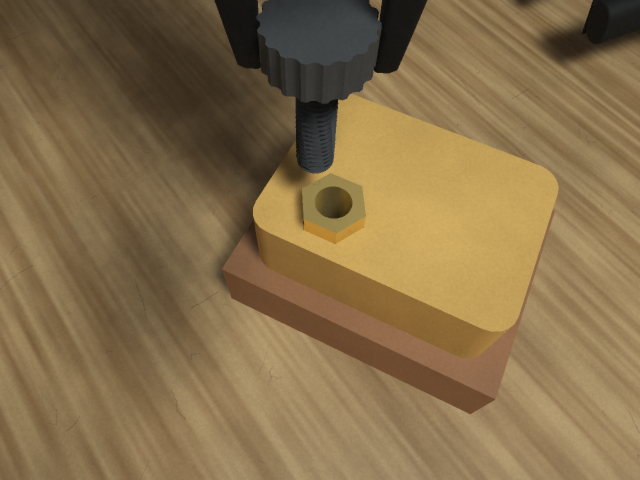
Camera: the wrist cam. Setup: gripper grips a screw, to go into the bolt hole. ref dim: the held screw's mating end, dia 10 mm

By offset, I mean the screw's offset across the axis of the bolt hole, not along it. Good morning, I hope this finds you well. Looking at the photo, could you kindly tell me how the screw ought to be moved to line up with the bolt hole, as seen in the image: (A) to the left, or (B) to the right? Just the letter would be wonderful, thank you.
B
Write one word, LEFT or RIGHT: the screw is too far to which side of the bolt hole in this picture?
LEFT
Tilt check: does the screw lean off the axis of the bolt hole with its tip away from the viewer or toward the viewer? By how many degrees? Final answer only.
toward, 1 deg
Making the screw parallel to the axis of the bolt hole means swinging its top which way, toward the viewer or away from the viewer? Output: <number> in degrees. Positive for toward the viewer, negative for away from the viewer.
1
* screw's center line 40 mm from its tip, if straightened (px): (318, 34)
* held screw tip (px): (315, 159)
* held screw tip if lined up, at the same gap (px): (336, 175)
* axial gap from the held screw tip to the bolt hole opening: 13.1 mm
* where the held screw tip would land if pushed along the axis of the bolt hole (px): (314, 187)
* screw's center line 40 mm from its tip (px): (318, 33)
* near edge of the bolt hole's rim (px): (332, 218)
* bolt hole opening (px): (333, 202)
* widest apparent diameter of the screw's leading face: 36 px
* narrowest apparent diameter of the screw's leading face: 29 px
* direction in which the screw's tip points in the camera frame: [-0.03, 0.48, 0.88]
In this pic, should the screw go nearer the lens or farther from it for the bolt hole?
Nearer
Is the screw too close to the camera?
No.
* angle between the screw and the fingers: 2 deg
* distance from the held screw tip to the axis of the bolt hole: 7.5 mm
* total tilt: 1 deg
